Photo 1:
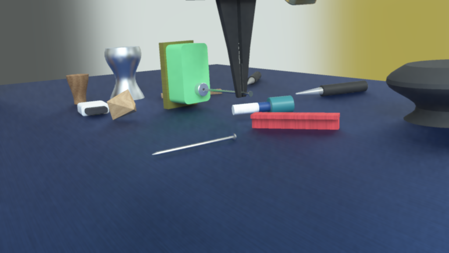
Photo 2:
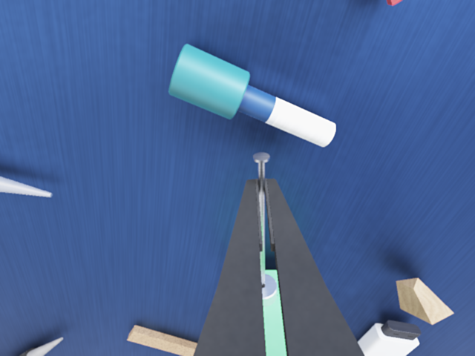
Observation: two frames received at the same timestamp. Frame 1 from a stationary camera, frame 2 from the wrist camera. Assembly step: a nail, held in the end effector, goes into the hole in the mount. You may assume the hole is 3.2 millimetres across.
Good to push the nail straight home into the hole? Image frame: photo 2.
Yes. It's lined up and straight, so slide it straight in.
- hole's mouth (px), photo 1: (203, 89)
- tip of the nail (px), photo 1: (203, 89)
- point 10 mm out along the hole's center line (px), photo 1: (209, 90)
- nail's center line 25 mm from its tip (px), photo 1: (217, 90)
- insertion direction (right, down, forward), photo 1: [-0.66, -0.11, 0.74]
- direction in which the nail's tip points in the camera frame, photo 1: [-0.66, -0.11, 0.74]
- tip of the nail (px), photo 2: (262, 285)
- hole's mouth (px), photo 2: (262, 285)
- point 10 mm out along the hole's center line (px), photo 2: (262, 272)
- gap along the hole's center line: 0.02 cm
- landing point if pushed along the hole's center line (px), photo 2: (262, 285)
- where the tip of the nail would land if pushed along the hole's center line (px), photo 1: (203, 89)
